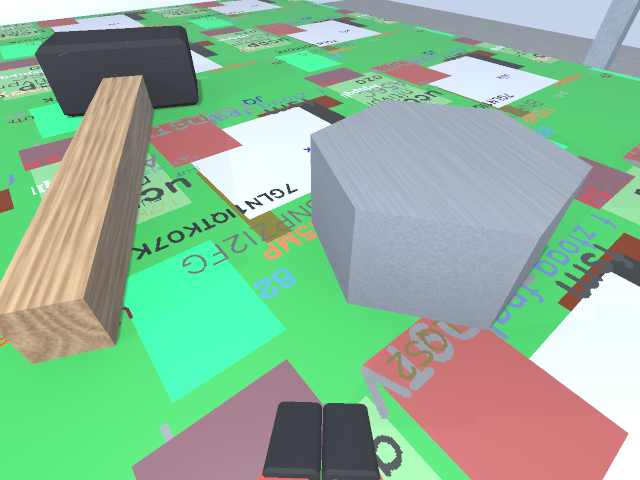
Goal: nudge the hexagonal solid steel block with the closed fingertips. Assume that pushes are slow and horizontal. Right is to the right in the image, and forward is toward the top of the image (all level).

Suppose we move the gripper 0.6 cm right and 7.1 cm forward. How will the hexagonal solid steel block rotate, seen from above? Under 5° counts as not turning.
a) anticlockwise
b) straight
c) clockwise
c

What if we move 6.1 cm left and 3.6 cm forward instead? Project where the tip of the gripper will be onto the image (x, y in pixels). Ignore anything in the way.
(105, 298)
